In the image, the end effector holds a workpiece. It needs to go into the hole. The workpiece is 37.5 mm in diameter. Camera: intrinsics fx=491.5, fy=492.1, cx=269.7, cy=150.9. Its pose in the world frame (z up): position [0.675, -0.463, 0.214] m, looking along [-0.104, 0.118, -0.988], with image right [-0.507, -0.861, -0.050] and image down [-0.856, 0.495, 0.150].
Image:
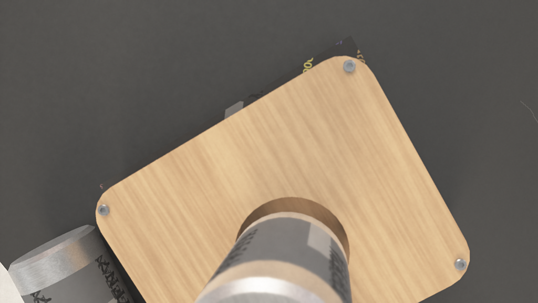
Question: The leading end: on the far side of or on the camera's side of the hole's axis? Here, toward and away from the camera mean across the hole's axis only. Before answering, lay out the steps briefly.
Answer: Leading end at (289, 268), hole at (291, 253)
Gap along the axis ≈ 11.1 mm
Pushed straight in, it lands at (289, 255)
Its miss has a component of 2.6 px away from the camera
Scale that way ≈ 2.79 px/mm
Offset = 2.6 / 2.79 = 0.9 mm
Answer: Far side

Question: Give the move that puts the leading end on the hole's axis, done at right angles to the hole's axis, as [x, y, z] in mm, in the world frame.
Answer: [0.4, -1.2, 0.0]

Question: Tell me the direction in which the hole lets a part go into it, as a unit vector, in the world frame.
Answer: [0.00, 0.00, -1.00]

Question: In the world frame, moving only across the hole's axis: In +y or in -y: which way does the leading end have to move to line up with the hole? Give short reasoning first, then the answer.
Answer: Move right ≈ 0.8 mm, along [-0.52, -0.85, 0.00]
Move away from the camera ≈ -0.9 mm, along [-0.85, 0.52, 0.00]
y: 0.8 × -0.85 + -0.9 × 0.52 = -1.1 mm
Answer: -y

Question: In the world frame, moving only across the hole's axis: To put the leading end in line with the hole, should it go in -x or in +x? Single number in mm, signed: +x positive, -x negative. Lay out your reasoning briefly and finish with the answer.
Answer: Move right ≈ 0.8 mm, along [-0.52, -0.85, 0.00]
Move away from the camera ≈ -0.9 mm, along [-0.85, 0.52, 0.00]
x: 0.8 × -0.52 + -0.9 × -0.85 = 0.3 mm
Answer: 0.3

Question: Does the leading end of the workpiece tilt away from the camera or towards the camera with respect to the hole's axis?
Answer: Away

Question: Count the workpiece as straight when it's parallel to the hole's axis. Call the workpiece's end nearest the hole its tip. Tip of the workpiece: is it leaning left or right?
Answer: Right.
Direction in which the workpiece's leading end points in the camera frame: [0.12, -0.09, 0.99]
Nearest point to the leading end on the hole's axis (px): (291, 265)
